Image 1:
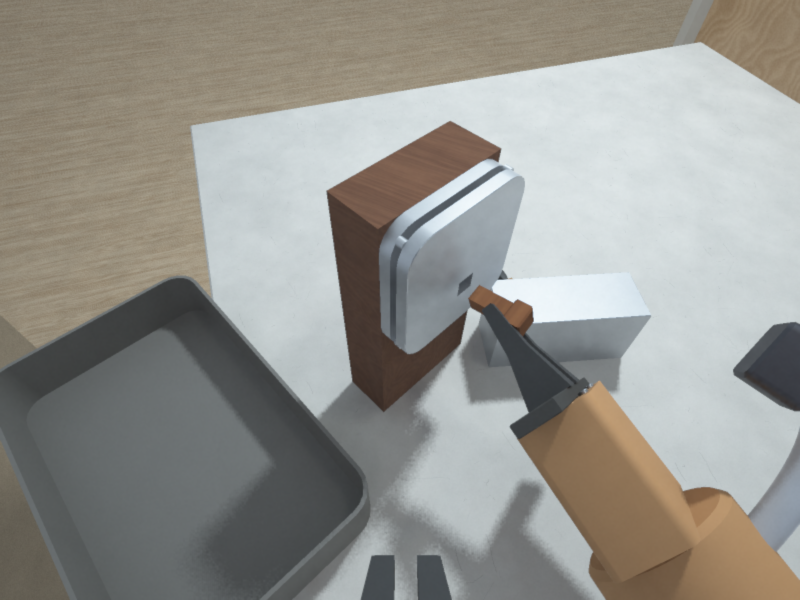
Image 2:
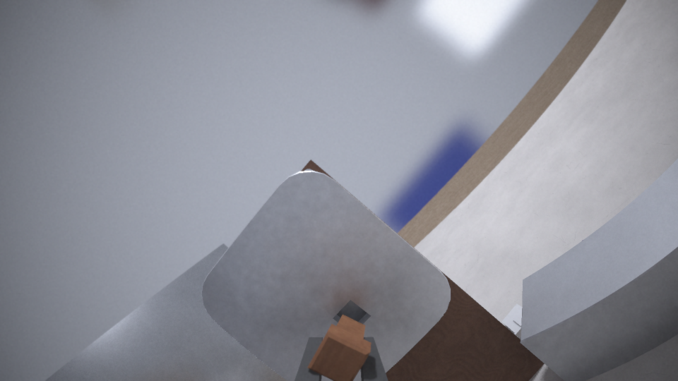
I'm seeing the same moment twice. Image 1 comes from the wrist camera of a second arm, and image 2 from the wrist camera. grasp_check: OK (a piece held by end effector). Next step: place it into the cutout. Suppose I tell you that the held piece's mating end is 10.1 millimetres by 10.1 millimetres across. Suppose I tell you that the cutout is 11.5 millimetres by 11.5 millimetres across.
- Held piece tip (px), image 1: (474, 296)
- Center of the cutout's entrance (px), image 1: (465, 284)
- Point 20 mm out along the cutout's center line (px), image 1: (493, 305)
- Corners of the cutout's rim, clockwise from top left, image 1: (459, 283), (473, 272), (470, 285), (457, 296)
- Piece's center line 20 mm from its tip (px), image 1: (506, 313)
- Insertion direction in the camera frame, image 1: [-0.70, -0.57, 0.43]
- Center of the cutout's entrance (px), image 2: (351, 317)
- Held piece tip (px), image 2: (348, 330)
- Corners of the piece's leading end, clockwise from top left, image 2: (342, 314), (365, 325), (353, 345), (331, 335)
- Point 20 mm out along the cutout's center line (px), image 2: (351, 338)
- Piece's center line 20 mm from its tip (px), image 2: (342, 347)
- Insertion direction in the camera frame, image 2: [0.04, 0.02, 1.00]
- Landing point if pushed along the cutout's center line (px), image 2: (348, 321)
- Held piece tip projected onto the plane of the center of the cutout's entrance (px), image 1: (462, 287)

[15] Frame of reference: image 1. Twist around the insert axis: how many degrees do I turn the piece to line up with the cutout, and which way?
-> 15°, clockwise

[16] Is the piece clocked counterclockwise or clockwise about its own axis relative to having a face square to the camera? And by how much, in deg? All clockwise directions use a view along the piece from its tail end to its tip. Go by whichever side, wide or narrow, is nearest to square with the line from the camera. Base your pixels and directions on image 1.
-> 24° clockwise

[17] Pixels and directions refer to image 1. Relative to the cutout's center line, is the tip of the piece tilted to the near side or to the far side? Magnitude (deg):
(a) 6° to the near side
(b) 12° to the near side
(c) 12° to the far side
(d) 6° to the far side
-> d

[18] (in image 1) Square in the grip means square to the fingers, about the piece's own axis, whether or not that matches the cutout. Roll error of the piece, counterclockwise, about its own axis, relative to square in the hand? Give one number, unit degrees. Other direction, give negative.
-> -27

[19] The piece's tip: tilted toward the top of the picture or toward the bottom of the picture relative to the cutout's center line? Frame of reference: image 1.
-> Down

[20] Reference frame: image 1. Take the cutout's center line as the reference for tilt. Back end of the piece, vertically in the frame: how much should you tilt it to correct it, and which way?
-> 7°, down

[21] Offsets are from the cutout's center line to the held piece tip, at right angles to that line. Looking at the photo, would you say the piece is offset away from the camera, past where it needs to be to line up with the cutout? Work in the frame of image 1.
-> No

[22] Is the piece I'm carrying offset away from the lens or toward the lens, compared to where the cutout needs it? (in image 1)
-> It's offset toward the lens.

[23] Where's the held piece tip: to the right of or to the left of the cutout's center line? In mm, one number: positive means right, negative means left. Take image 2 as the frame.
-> -1.3
